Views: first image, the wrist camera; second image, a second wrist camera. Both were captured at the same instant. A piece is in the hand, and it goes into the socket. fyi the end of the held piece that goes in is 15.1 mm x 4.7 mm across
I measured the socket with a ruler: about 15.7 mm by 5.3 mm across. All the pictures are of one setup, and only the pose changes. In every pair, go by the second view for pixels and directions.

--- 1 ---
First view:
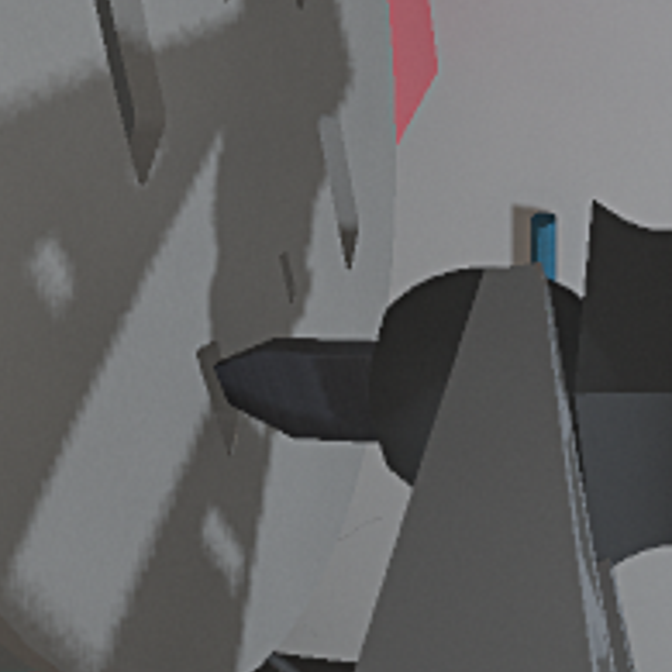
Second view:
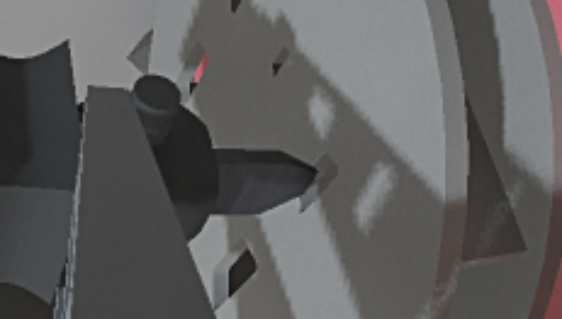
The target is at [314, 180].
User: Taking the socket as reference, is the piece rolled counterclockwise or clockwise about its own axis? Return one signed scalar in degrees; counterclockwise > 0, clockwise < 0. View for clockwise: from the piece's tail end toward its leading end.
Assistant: 9
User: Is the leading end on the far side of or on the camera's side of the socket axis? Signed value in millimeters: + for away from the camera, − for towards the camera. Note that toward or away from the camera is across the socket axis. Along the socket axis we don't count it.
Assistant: 1.5
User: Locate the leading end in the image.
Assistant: [309, 179]

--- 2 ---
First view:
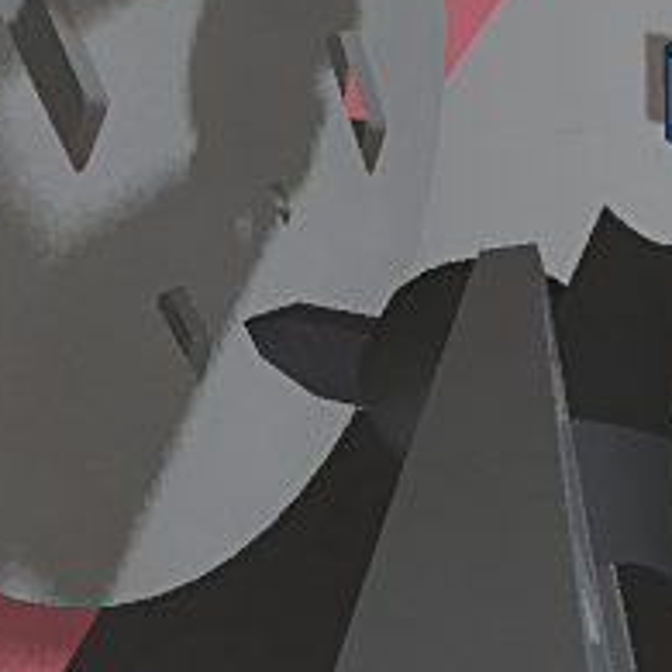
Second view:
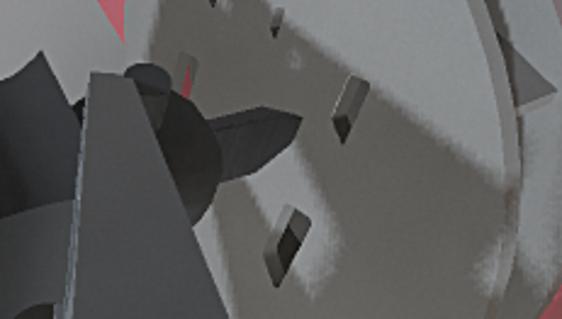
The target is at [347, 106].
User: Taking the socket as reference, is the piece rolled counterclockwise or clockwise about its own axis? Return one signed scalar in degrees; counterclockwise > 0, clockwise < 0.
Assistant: 0
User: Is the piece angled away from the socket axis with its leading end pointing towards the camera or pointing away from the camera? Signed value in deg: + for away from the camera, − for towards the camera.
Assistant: 0
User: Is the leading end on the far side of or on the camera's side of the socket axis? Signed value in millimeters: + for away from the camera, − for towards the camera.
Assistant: 1.6
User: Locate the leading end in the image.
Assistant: [294, 126]

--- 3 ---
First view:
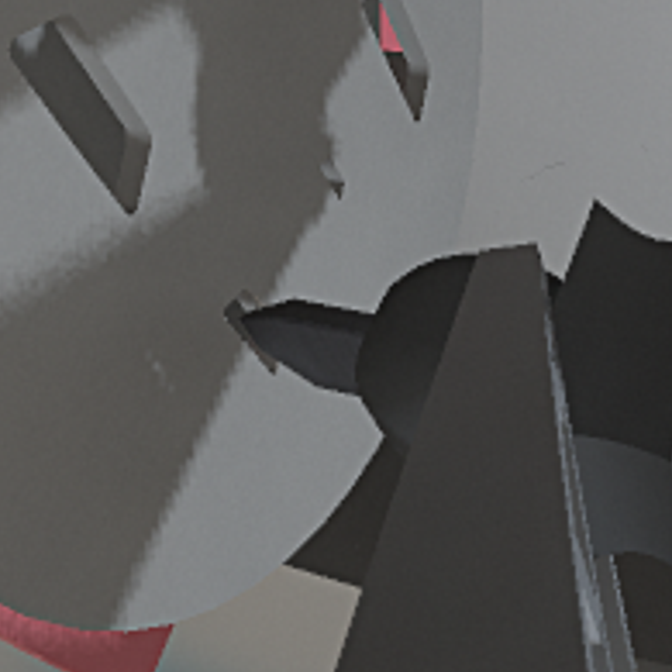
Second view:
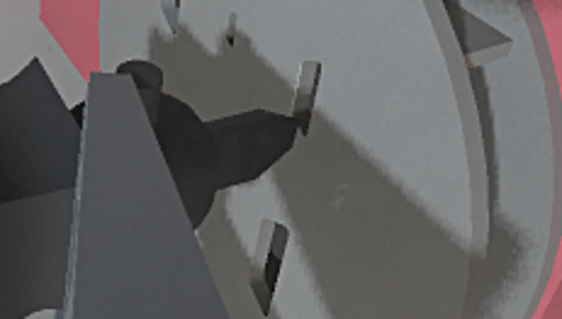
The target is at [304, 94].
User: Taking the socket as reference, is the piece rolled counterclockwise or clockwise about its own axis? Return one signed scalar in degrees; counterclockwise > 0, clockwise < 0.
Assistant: -4
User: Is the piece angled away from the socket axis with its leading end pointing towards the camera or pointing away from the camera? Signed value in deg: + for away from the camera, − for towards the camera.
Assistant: 0
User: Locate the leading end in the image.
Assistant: [293, 130]

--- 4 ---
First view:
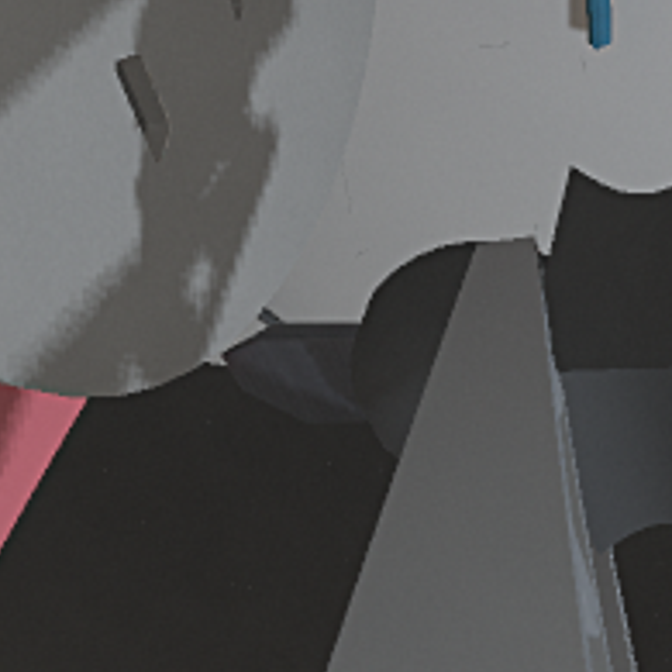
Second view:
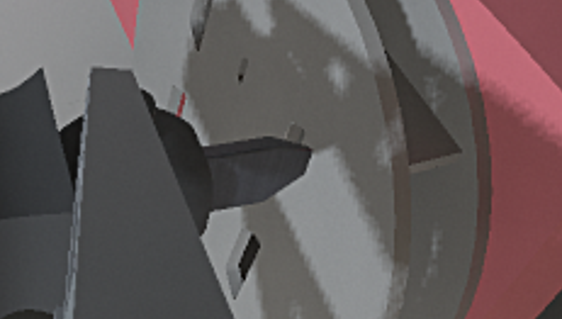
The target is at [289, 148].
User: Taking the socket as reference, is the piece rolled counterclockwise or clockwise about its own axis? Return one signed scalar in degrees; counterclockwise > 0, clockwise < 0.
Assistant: 0
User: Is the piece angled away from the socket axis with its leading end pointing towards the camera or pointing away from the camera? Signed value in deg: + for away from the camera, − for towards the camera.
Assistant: -6
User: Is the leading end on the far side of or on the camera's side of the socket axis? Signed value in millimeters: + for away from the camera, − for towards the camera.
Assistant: -31.4
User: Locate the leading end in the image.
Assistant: [306, 158]

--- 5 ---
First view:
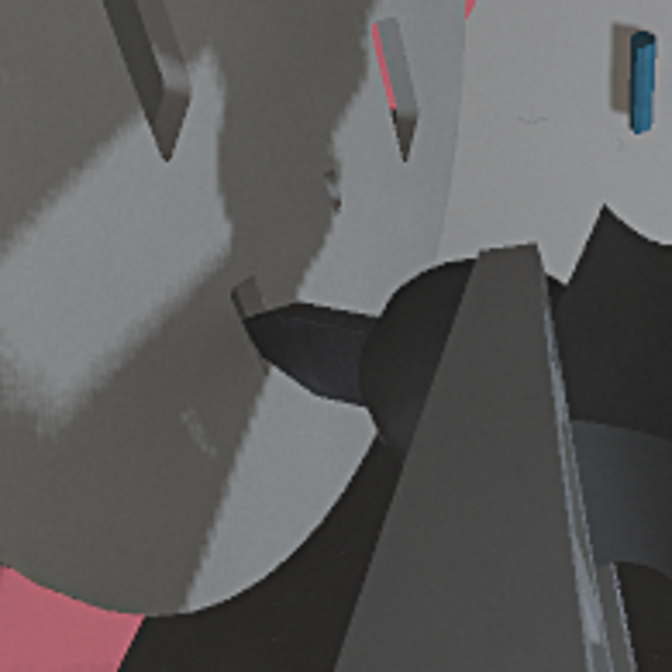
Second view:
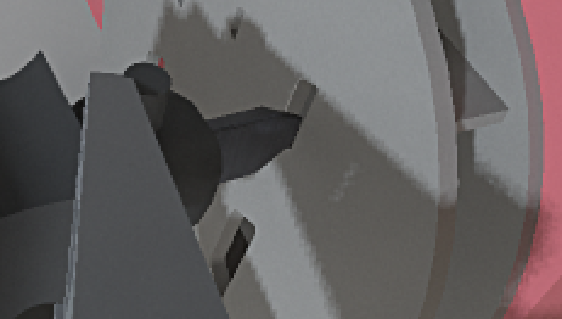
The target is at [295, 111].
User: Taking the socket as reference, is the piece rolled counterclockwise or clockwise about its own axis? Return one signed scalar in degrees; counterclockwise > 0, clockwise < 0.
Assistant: 0
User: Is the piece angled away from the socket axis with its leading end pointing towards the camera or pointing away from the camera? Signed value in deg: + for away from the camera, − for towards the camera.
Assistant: 1
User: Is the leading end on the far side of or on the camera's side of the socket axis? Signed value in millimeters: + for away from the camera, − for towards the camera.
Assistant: -0.9
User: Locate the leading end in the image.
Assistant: [294, 127]
